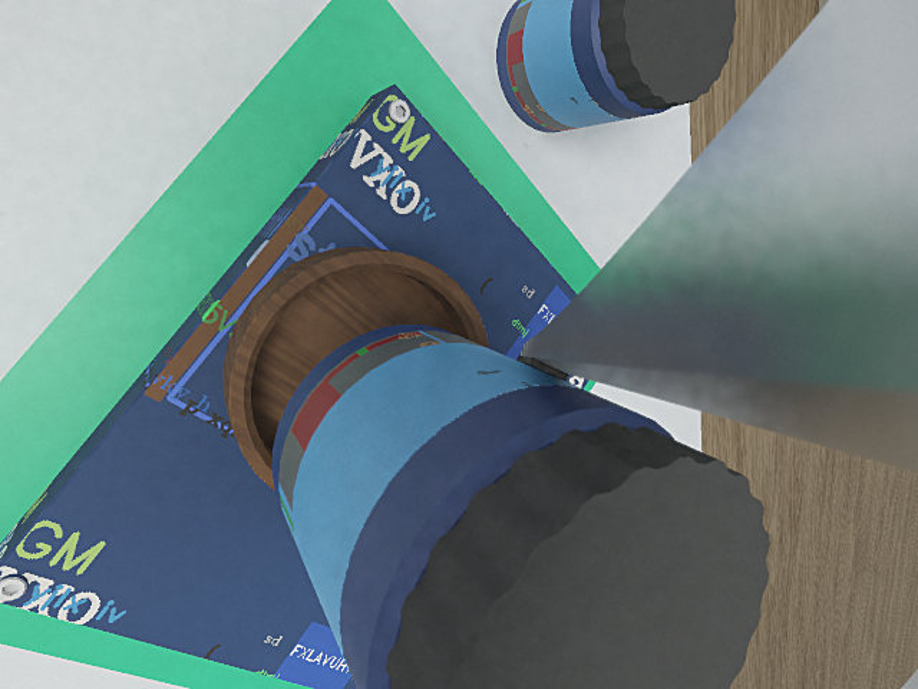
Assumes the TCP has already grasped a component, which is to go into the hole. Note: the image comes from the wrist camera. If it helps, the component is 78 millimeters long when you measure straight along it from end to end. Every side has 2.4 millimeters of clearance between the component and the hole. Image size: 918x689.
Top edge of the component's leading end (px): (394, 331)
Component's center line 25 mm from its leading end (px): (443, 486)
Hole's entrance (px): (376, 388)
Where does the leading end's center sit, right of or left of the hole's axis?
Left
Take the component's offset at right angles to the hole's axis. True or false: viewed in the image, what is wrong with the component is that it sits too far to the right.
False
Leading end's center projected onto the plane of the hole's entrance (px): (370, 414)
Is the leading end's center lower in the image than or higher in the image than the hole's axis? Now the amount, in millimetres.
7.9 mm lower
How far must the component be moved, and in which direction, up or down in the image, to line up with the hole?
7.9 mm up
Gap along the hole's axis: 20.9 mm
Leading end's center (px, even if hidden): (397, 442)
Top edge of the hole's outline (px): (371, 271)
